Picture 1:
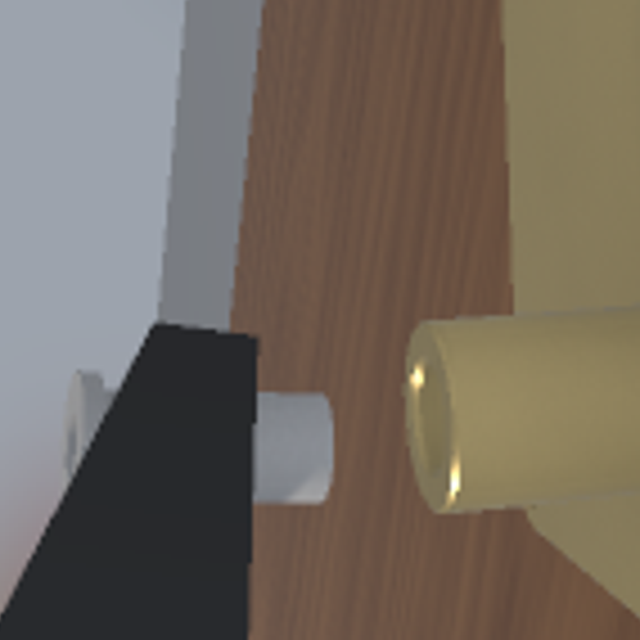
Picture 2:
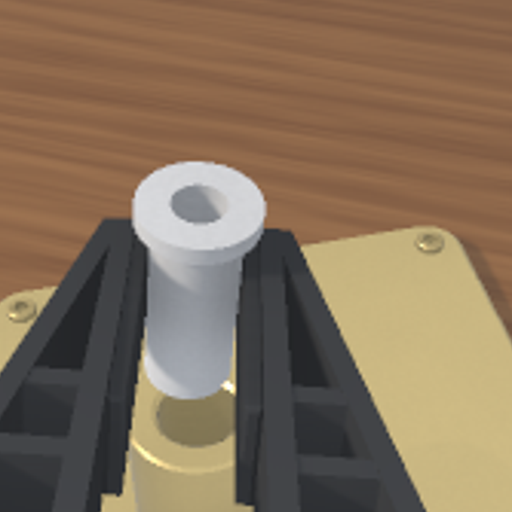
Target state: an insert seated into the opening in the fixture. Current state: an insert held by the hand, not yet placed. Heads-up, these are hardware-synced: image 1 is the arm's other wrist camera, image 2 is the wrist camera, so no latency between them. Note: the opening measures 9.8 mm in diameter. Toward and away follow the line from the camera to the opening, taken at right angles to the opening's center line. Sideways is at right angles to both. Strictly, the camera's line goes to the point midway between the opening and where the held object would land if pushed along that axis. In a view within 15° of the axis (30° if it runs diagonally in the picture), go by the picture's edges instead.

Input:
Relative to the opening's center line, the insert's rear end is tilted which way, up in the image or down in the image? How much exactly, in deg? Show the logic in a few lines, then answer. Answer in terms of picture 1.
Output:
Tip at (320, 447)
20 mm back along its center line: (111, 446)
If it were straight, that would be at (109, 467)
The difference has a component of 21.3 px up in the image
At about 11.98 px/mm, that's 21.3 / 11.98 = 1.8 mm
Its rear end leans asin(1.8 / 20) = 5° that way, so its tip points down in the image
=> up, 5 degrees
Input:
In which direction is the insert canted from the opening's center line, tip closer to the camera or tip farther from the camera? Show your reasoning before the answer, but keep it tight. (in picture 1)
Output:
If it were straight, the insert would be seen about 77° from end-on
It's seen about 74° from end-on
Its rear end leans 77 - 74 = 3° closer to the camera, so its tip points farther from the camera
=> farther
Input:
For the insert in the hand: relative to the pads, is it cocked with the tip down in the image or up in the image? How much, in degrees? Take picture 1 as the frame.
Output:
0 degrees
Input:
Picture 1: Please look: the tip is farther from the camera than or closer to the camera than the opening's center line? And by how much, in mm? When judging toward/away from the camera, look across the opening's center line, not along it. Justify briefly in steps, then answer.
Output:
Picture 1: tip at (320, 447), opening at (428, 416)
Picture 2: tip at (187, 365), opening at (198, 409)
Let g be the gap along the axis, d the offset away from picture 1's camera, and s the offset downward in picture 1
s ≈ 1.9 mm
In picture 1 it looks 10.5 mm out along the axis: 0.96 g + 0.28 d = 10.5
In picture 2 it looks 4.8 mm out along the axis: 0.63 g + 0.73 d - 0.28 s = 4.8
Solving: g = 11.8 mm, d = -2.9 mm
=> closer, 2.9 mm
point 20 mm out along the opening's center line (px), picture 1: (228, 434)
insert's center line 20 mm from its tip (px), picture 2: (197, 231)
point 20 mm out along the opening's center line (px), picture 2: (188, 289)
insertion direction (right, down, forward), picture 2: [0.05, 0.77, 0.64]
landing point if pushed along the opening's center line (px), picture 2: (193, 432)
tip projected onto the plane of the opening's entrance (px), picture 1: (438, 436)
